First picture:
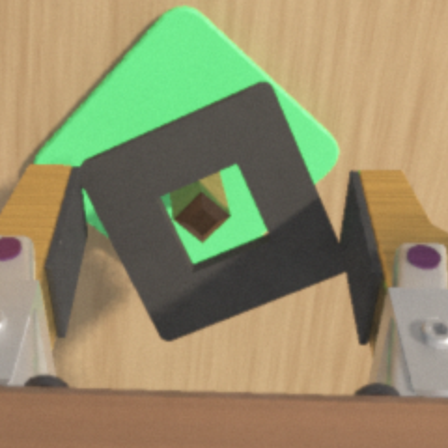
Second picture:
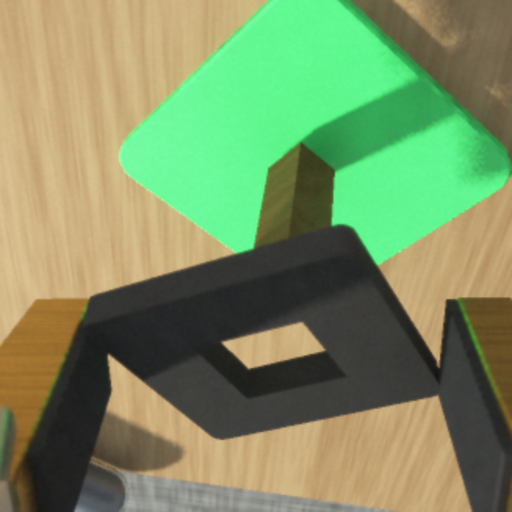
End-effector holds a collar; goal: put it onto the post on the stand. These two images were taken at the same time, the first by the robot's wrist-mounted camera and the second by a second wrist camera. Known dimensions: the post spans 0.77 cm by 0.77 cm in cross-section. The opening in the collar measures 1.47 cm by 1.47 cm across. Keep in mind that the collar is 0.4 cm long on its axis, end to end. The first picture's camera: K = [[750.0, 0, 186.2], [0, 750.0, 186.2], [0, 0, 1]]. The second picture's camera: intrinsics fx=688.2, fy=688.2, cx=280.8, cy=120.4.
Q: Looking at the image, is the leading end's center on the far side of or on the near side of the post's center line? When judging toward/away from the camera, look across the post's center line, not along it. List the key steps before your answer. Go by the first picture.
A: The first picture: leading end at (214, 211), post at (202, 222)
The second picture: leading end at (272, 332), post at (288, 277)
Let g be the gap along the axis, d the offset away from the first picture's camera, and s the offset to the right in the first picture
s ≈ 2.4 mm
In the first picture it looks -1.4 mm out along the axis: 0.46 g + 0.89 d - 0.02 s = -1.4
In the second picture it looks 7.3 mm out along the axis: 0.74 g - 0.65 d + 0.18 s = 7.3
Solving: g = 5.5 mm, d = -4.3 mm
=> Near side
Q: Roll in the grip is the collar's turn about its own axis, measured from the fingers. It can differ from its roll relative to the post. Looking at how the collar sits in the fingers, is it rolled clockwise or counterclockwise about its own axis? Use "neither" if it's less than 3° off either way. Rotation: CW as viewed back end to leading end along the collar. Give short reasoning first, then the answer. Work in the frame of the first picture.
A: Across its leading end, its midline runs from (122, 250) to (309, 171)
Square in the fingers, that would run from (112, 210) to (316, 213)
So it's rolled about 25° counterclockwise
=> Counterclockwise
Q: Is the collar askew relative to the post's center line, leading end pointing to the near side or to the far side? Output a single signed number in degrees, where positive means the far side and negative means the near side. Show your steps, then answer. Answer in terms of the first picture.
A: If it were straight, the collar would be seen about 27° from end-on
It's seen about 19° from end-on
Its back end leans 27 - 19 = 8° to the near side, so its leading end points to the far side
=> 8
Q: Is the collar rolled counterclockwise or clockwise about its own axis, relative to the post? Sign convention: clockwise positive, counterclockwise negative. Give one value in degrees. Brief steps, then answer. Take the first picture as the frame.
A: Across its leading end, its midline runs from (122, 250) to (309, 171)
Matched to the post, that would run from (146, 279) to (286, 139)
So it's rolled about 22° clockwise
=> 22
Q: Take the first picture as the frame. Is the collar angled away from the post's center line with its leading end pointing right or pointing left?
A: Right
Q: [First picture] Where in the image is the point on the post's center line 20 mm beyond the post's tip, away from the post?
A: (213, 280)
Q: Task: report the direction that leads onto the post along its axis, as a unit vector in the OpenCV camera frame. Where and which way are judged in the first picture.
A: [-0.06, -0.41, 0.91]
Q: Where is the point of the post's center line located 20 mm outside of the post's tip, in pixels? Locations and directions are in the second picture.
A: (271, 412)
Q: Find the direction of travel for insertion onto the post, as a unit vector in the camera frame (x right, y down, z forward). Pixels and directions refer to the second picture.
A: [0.10, -0.57, 0.82]
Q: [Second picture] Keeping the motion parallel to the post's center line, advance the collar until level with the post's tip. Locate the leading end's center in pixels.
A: (277, 300)
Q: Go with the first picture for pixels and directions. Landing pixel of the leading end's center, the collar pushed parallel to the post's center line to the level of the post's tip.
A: (211, 198)
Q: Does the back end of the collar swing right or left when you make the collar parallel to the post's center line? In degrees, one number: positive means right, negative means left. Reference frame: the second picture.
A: -6
